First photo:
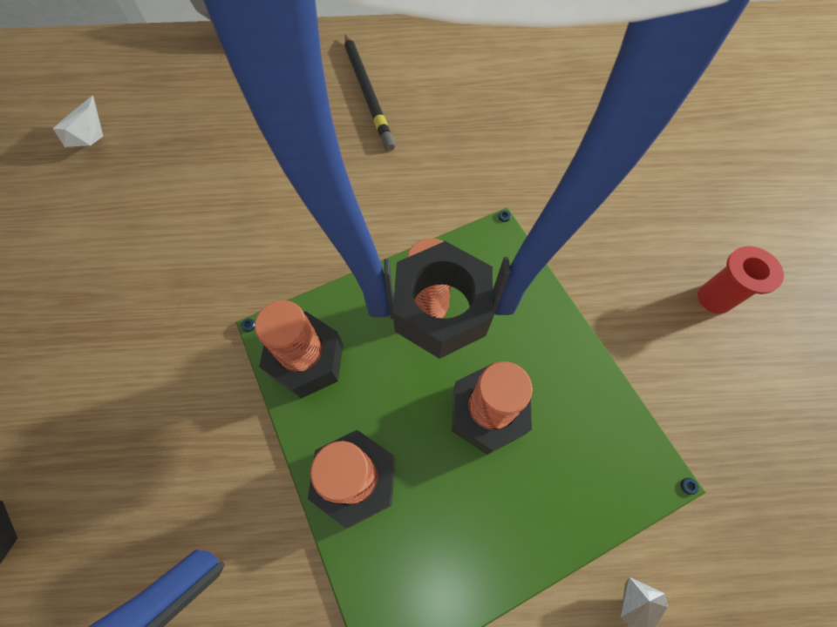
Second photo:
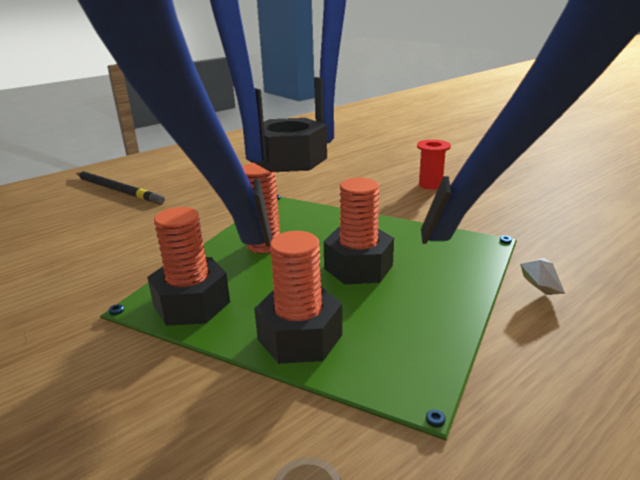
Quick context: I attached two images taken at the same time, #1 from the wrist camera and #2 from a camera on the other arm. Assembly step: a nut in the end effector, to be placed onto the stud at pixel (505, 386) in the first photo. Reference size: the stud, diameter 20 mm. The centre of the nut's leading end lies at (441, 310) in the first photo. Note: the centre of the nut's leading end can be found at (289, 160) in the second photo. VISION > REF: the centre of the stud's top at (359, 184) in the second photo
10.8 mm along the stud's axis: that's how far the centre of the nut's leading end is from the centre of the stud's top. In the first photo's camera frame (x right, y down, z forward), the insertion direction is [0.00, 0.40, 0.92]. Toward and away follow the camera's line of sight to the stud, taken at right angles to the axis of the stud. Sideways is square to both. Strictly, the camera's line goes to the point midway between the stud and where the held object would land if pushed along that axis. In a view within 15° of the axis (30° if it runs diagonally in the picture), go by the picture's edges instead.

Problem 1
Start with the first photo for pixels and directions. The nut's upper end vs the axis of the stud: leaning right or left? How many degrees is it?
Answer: 0°
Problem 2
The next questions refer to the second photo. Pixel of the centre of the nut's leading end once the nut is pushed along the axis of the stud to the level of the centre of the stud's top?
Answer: (291, 181)
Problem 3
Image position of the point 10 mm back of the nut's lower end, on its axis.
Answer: (288, 140)
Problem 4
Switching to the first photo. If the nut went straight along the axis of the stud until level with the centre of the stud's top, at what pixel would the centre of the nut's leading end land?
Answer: (439, 321)
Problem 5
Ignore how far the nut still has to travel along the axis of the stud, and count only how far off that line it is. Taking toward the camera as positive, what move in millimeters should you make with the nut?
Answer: 15.7 mm
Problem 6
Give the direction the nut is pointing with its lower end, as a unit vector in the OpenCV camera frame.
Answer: [-0.01, 0.41, 0.91]
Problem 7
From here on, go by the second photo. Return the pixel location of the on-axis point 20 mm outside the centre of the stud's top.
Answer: (359, 144)
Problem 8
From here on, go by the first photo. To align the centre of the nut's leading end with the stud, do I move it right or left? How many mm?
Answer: 30.5 mm right
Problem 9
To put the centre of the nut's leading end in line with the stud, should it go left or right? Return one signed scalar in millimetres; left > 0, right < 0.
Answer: -30.5
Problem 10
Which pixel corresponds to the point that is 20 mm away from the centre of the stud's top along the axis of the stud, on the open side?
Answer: (516, 370)
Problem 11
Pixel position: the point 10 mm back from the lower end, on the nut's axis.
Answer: (442, 298)
